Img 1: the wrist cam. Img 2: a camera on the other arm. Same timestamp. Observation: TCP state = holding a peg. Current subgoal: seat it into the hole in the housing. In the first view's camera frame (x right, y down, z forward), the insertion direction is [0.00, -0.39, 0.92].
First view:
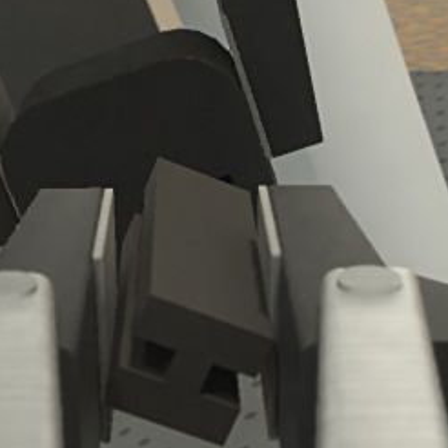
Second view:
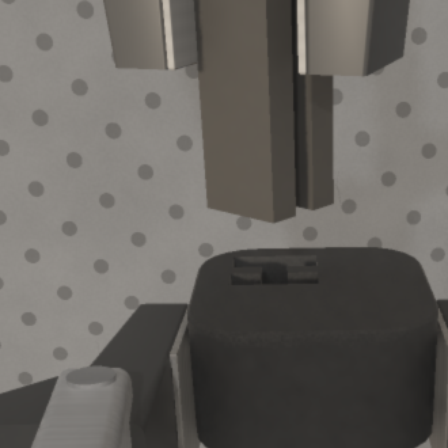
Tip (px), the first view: (185, 217)
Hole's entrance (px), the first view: (200, 231)
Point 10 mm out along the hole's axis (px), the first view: (202, 262)
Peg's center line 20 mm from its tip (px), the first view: (186, 288)
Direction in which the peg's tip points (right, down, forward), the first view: [0.00, -0.39, 0.92]
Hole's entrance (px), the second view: (274, 269)
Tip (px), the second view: (270, 205)
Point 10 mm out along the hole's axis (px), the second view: (271, 193)
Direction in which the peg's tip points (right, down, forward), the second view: [0.01, 0.89, 0.45]
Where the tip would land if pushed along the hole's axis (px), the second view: (273, 284)
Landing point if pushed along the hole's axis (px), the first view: (185, 189)

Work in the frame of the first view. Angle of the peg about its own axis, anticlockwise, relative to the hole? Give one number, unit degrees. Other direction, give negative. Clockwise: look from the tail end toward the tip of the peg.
-42

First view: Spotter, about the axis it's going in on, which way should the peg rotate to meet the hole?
Counterclockwise

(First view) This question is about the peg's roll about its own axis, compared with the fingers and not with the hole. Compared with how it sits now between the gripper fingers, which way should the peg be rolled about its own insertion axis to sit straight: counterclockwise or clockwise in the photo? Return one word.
counterclockwise

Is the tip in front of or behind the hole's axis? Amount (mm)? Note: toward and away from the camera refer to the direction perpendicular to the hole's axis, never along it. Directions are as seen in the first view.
In front, 5.3 mm

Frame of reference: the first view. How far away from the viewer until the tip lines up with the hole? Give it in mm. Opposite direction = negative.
5.3

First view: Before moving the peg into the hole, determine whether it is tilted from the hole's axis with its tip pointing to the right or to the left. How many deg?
0 degrees

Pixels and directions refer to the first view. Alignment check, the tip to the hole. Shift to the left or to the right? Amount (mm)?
Right, 1.7 mm

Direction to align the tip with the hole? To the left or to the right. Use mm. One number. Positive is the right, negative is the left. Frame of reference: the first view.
1.7
